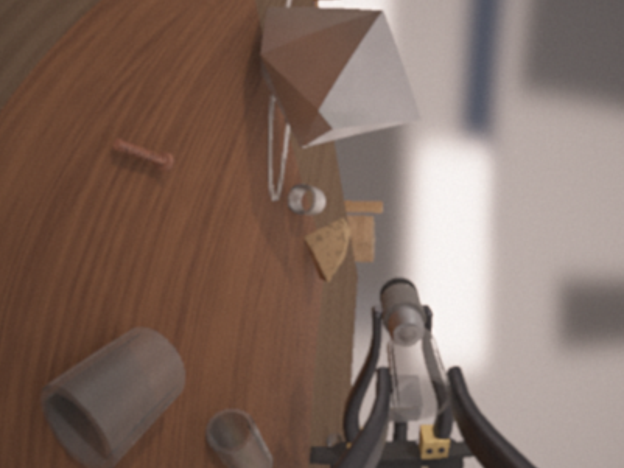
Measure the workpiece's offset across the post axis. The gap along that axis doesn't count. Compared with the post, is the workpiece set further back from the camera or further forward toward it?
Further forward
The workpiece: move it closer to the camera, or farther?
Farther
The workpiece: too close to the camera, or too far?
Too close
